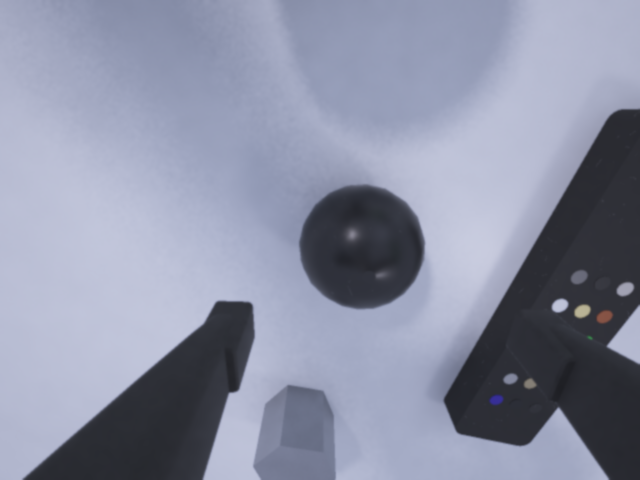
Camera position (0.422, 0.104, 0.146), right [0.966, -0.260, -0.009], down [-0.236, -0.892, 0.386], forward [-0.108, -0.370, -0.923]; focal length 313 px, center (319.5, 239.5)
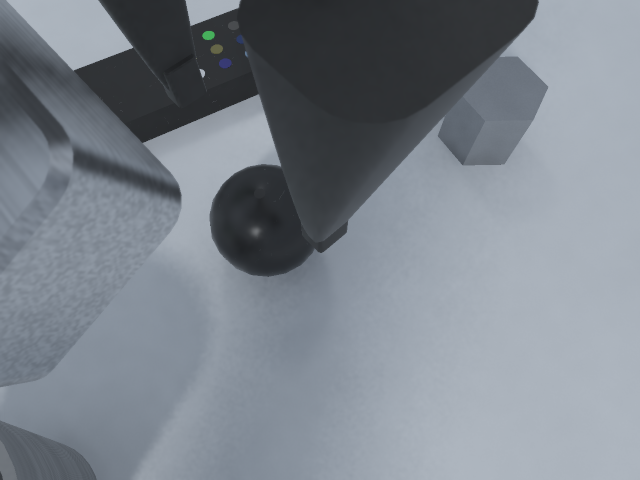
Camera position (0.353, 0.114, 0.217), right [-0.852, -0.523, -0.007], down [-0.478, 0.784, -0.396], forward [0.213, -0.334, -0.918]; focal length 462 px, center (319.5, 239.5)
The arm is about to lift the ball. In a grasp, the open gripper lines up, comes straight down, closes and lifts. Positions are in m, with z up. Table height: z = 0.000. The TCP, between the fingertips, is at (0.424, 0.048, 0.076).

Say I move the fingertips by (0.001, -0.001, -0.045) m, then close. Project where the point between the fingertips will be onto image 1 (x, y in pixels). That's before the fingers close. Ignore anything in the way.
(365, 255)

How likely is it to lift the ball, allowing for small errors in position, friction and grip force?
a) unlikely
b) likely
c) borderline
b

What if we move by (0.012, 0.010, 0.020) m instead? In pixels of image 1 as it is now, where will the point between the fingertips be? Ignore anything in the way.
(454, 336)

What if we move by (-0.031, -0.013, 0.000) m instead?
(287, 381)

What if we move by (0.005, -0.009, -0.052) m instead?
(376, 263)

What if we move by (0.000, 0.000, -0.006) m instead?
(378, 310)
